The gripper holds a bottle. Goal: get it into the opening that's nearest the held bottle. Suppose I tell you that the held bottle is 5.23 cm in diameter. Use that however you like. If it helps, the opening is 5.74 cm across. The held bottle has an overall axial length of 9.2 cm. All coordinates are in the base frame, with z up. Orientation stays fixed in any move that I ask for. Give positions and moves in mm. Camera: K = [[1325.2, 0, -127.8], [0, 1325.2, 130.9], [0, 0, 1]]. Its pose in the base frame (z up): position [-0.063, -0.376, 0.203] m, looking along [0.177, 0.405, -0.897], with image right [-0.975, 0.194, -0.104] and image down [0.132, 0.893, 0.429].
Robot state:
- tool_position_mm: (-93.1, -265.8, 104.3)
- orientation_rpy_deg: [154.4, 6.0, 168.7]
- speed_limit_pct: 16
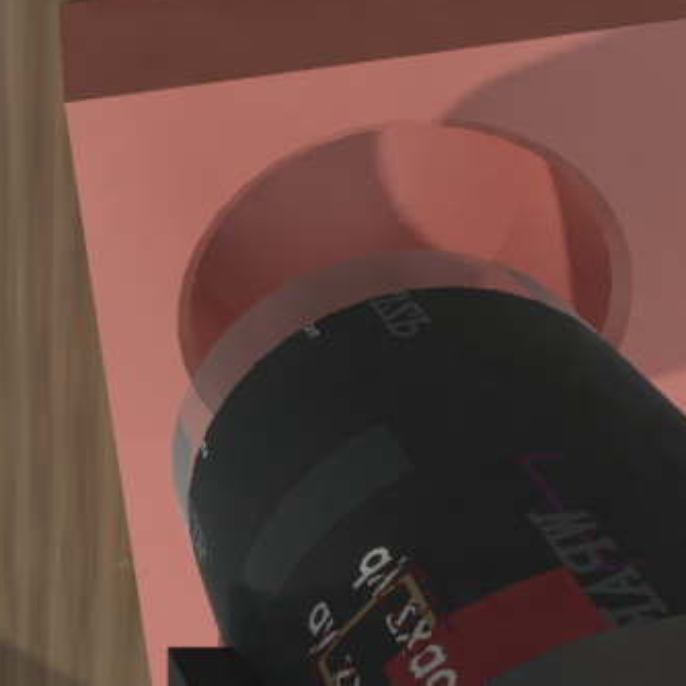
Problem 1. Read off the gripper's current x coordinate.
-93.1
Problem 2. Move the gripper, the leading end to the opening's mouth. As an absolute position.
(-101.8, -263.0, 74.4)
